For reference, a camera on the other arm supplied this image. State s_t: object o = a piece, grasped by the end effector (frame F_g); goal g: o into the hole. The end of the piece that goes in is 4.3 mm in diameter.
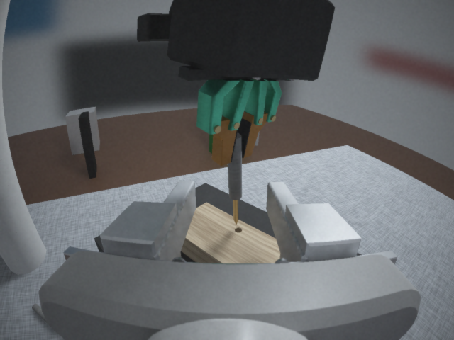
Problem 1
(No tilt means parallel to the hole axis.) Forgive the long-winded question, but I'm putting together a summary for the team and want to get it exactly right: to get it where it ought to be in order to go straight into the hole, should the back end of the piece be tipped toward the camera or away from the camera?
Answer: Away
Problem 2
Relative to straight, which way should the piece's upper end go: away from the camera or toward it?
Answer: Its upper end should go away from the camera.
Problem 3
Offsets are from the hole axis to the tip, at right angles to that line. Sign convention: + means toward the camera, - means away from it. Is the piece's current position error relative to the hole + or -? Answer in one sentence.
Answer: The error is -.
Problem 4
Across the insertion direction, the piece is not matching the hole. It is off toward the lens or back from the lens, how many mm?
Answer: Back from the lens, 2.0 mm.
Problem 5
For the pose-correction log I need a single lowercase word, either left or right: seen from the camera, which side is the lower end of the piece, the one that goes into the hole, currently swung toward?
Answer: right
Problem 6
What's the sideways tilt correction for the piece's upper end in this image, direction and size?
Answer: Right, 5°
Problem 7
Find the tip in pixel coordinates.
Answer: (236, 224)
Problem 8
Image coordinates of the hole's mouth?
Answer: (238, 229)
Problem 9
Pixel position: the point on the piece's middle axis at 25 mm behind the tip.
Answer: (235, 202)
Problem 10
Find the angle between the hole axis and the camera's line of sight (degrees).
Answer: 49
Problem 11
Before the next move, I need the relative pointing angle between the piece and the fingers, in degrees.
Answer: 12
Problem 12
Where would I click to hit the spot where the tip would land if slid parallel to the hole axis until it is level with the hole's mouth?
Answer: (235, 228)
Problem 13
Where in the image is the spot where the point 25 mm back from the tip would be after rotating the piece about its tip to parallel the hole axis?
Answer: (238, 201)
